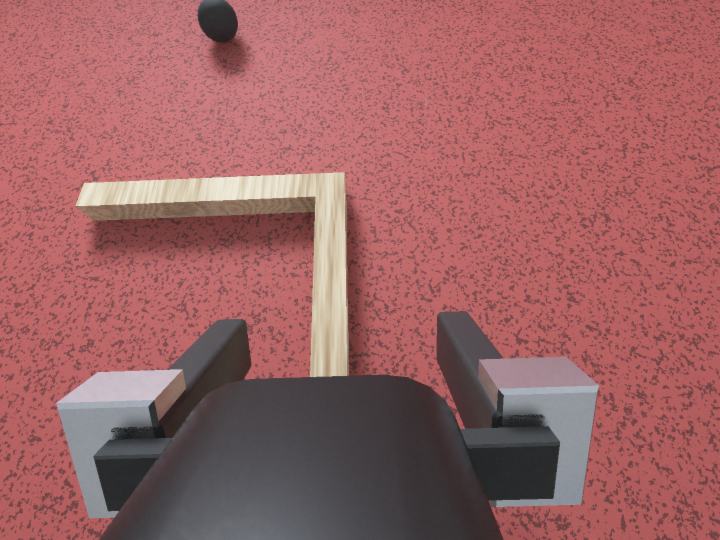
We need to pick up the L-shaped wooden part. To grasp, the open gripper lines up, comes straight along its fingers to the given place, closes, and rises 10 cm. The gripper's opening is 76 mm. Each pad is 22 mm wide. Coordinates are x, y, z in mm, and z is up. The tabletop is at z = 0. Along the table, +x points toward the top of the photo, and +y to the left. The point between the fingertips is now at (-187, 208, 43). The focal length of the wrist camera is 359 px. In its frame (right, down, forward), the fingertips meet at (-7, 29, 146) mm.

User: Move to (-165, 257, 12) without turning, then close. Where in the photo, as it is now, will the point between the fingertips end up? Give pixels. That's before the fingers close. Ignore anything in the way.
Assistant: (253, 314)

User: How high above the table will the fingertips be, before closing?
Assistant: 12 mm

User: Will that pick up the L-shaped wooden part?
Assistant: No
